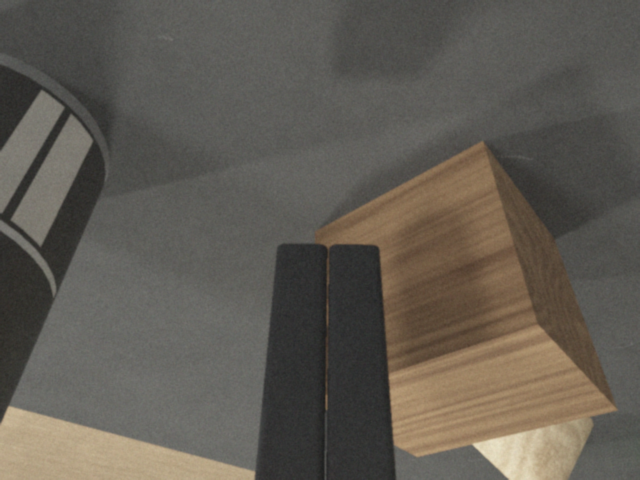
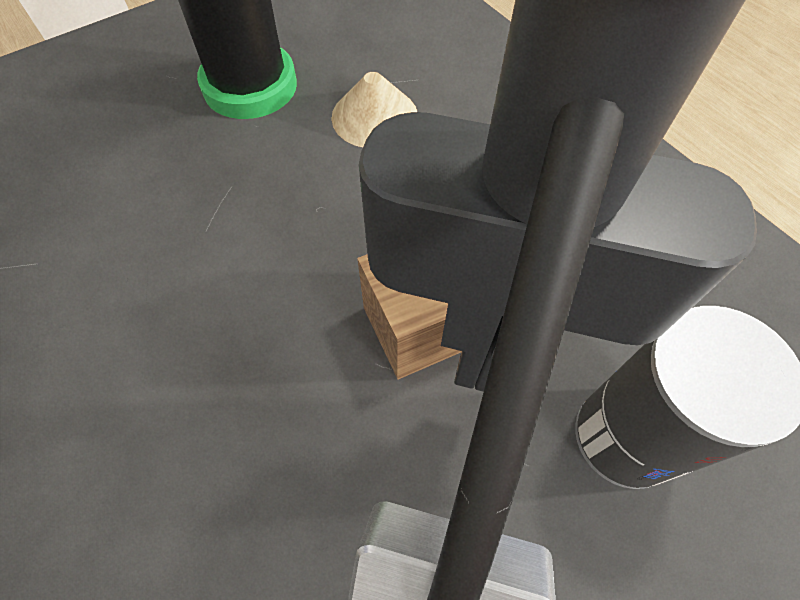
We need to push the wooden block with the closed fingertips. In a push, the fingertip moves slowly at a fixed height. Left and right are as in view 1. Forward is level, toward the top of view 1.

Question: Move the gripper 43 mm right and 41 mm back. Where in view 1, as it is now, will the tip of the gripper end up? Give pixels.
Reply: (469, 348)

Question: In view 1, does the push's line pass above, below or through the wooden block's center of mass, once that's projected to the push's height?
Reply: Above it

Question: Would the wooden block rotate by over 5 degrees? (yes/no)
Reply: yes

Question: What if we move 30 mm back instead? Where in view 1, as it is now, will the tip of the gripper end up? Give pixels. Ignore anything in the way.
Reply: (326, 327)

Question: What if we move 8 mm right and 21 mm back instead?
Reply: (356, 310)

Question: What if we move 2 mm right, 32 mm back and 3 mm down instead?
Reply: (333, 321)
